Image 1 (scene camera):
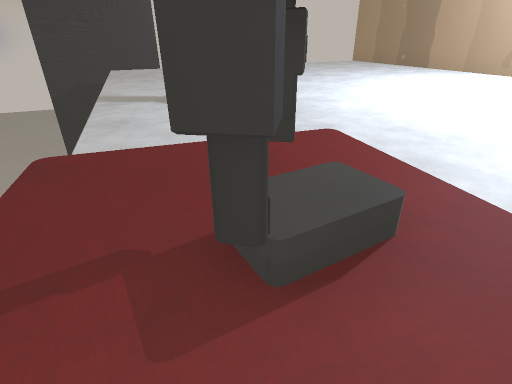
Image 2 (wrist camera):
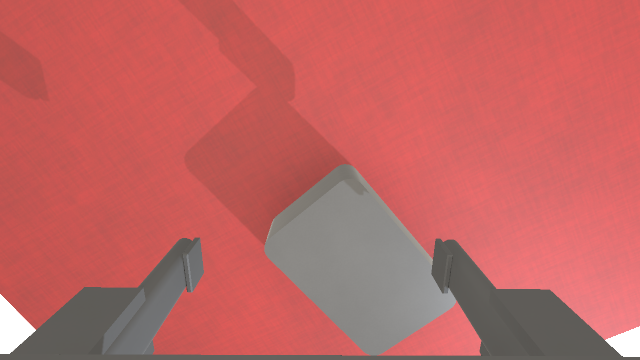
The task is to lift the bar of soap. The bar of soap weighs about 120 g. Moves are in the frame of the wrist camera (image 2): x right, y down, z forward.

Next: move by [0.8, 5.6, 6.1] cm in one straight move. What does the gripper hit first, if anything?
The bar of soap
